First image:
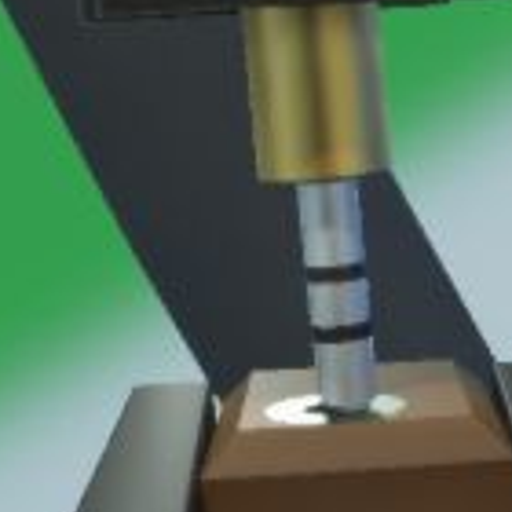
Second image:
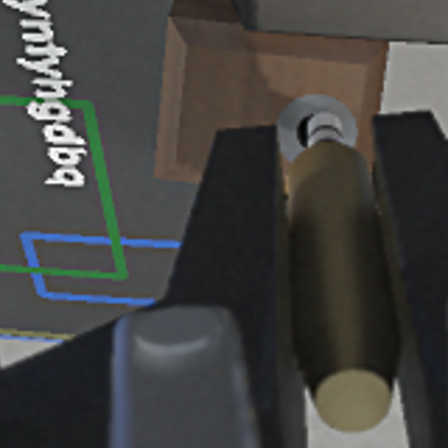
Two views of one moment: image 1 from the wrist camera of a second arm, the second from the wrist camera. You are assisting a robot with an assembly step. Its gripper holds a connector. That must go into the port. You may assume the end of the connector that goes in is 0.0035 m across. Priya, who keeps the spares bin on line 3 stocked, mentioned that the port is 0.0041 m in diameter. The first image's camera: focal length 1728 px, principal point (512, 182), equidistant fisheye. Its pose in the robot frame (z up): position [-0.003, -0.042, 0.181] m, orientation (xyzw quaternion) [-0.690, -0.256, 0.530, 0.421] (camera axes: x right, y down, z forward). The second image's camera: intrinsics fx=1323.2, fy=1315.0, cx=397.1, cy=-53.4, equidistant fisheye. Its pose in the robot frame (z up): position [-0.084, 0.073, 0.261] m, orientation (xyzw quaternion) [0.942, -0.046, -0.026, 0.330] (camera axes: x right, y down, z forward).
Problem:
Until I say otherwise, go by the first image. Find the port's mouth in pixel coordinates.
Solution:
(336, 408)
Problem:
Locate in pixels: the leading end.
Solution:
(349, 407)
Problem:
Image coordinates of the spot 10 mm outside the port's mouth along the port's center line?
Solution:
(324, 242)
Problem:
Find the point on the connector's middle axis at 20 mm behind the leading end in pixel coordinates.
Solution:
(315, 70)
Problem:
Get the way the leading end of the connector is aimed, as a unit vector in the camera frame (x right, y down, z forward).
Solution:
[0.09, 0.99, 0.09]
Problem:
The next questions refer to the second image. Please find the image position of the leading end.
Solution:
(324, 126)
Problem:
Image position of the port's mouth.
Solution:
(316, 132)
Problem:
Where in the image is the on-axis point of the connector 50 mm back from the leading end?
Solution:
(351, 385)
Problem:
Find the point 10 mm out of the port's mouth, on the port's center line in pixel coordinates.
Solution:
(318, 166)
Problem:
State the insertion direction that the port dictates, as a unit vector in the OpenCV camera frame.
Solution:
[-0.09, -0.19, 0.98]
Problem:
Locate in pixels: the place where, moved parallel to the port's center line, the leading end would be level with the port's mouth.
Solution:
(324, 125)
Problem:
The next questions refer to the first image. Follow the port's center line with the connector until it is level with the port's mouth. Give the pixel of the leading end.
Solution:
(350, 410)
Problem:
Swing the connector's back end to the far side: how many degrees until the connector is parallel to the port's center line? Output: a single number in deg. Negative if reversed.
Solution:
0
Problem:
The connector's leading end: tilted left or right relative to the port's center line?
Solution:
Right
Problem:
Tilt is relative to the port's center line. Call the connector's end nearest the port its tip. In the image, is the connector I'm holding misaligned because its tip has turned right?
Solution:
Yes
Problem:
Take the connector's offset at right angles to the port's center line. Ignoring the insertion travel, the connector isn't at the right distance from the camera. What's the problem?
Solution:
It's too close to the camera.
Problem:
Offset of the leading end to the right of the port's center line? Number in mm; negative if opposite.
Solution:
0.8
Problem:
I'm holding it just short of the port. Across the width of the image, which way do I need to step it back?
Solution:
To the left.
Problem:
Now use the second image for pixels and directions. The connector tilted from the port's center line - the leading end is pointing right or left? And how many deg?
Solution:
0 degrees
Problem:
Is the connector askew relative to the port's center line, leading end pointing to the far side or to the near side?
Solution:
Near side
